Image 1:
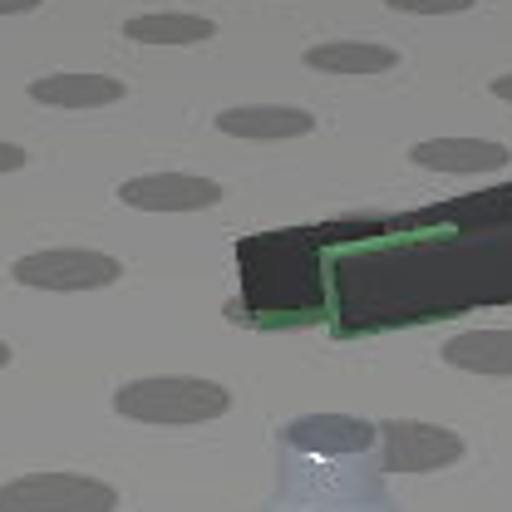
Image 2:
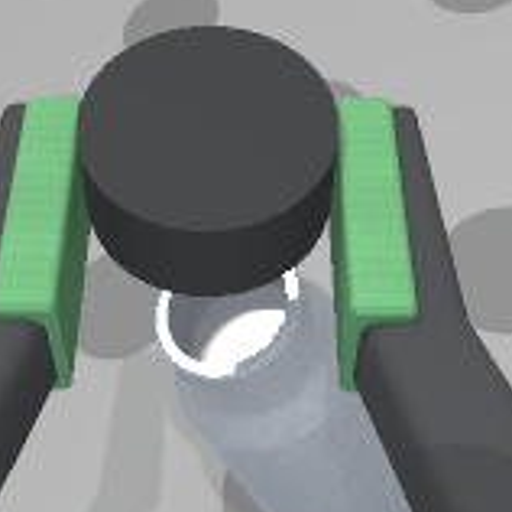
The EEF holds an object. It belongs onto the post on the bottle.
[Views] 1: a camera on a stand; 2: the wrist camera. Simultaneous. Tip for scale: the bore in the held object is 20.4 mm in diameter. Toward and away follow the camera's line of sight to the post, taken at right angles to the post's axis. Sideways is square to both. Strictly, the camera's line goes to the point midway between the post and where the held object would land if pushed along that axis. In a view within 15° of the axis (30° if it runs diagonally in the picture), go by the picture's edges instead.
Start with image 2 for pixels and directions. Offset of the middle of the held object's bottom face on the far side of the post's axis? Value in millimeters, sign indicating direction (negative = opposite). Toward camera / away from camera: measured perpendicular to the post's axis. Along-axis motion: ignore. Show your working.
Image 2: bottom at (209, 189), post at (226, 304)
Image 1: bottom at (318, 297), post at (330, 434)
Let g be the gap along the axis, d the offset away from image 2's camera, and s the offset to the right in image 2
s ≈ 5.1 mm
In image 2 it looks 10.4 mm out along the axis: 0.57 g + 0.82 d - 0.03 s = 10.4
In image 1 it looks 23.0 mm out along the axis: 0.91 g - 0.34 d + 0.25 s = 23.0
Solving: g = 22.8 mm, d = -3.0 mm
Answer: -3.0

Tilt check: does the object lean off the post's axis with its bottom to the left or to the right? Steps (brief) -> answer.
Bottom at (209, 189)
10 mm back along its center line: (207, 128)
If it were straight, that would be at (175, 132)
The difference has a component of 29.6 px to the right
At about 10.37 px/mm, that's 29.6 / 10.37 = 2.9 mm
Its top leans asin(2.9 / 10) = 17° that way, so its bottom points to the left
Answer: Left
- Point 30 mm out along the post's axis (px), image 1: (332, 271)
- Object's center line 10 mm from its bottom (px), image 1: (309, 239)
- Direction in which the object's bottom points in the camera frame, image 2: [0.00, 0.70, 0.71]
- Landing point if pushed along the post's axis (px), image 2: (273, 298)
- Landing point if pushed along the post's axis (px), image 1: (317, 421)

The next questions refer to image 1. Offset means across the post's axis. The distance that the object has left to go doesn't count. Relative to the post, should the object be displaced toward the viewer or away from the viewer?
Toward the viewer

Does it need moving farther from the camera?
No.
